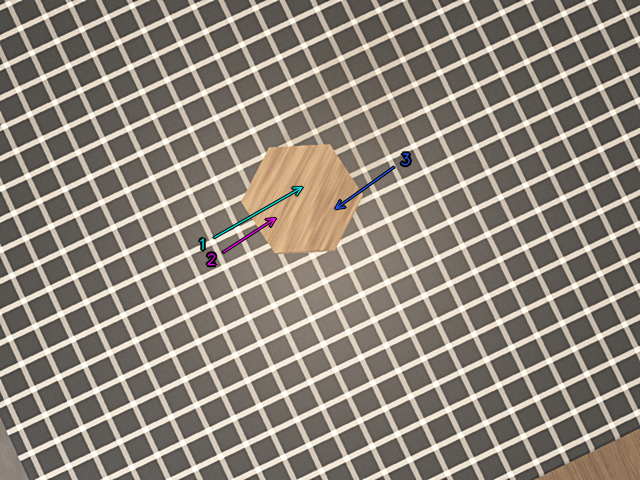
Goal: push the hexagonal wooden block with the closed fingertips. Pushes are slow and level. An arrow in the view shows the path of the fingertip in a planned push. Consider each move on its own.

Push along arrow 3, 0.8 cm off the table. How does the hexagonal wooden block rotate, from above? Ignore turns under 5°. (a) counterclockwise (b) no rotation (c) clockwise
c

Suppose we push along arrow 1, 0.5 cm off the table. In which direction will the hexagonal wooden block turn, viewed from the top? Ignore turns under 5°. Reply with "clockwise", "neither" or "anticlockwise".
clockwise
